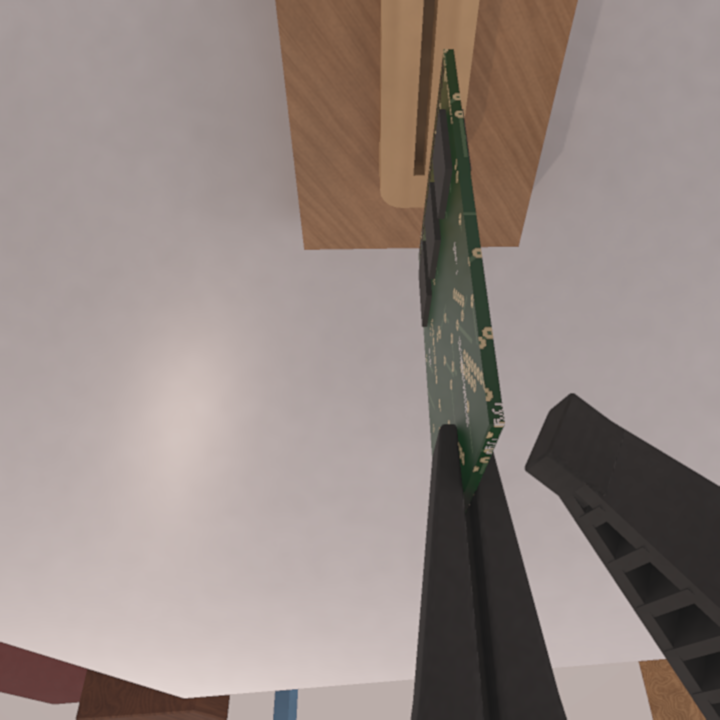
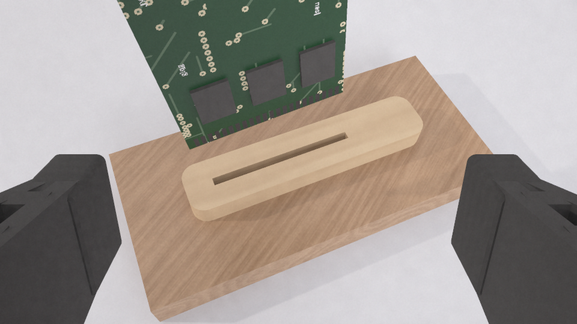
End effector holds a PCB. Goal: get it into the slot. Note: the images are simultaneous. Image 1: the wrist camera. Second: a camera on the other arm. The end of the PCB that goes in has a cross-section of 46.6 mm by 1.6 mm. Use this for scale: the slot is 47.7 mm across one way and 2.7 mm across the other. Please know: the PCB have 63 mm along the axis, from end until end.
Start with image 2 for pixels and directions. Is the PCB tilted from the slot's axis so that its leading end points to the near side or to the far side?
Far side
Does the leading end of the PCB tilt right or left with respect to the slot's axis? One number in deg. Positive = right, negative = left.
+5.1
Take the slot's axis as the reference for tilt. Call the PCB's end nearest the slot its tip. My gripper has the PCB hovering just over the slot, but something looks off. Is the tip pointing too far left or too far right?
Too far right.
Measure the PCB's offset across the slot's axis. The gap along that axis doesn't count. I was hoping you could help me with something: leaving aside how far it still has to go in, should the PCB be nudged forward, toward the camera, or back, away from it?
back
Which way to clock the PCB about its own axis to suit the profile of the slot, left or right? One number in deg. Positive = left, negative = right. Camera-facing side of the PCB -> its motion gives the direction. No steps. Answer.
-1.2
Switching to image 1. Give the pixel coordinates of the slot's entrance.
(425, 75)
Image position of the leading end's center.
(433, 169)
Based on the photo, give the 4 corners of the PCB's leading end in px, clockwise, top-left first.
(443, 50), (453, 50), (426, 253), (418, 253)
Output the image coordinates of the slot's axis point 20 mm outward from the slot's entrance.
(433, 133)
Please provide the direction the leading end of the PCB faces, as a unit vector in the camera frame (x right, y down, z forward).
[0.00, -0.85, 0.53]
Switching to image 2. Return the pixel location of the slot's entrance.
(282, 157)
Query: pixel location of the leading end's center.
(267, 118)
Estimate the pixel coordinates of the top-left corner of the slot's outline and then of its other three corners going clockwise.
(212, 178), (344, 131), (348, 137), (214, 185)
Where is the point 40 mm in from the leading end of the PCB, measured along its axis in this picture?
(246, 8)
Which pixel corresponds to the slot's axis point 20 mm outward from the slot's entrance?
(282, 121)
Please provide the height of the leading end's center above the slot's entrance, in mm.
23.8 mm
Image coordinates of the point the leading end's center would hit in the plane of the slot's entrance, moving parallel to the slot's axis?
(268, 162)
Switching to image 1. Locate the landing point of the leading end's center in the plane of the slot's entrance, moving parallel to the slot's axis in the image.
(424, 98)
